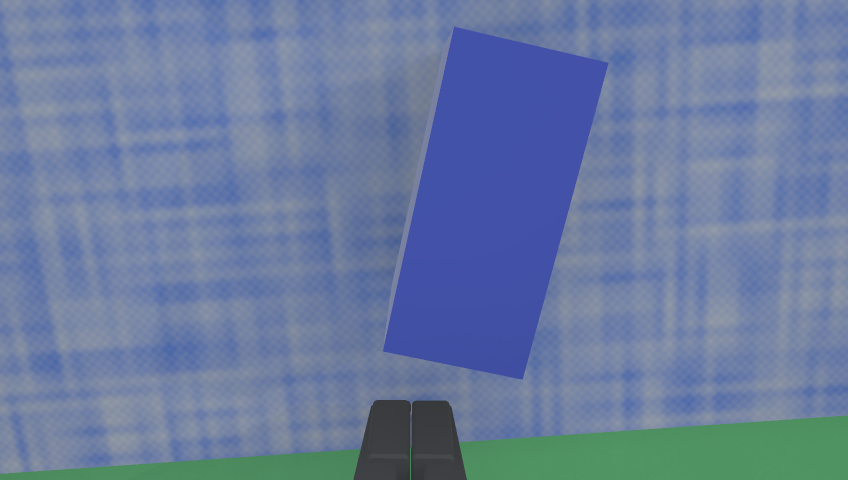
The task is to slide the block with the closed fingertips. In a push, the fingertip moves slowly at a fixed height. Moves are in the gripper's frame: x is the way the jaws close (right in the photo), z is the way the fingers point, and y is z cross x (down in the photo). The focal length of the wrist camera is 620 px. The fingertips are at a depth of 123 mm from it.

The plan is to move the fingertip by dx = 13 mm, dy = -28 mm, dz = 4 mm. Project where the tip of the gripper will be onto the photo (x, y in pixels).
[481, 299]

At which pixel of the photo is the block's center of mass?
[478, 196]

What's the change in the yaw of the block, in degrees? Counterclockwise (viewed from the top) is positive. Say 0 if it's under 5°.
13
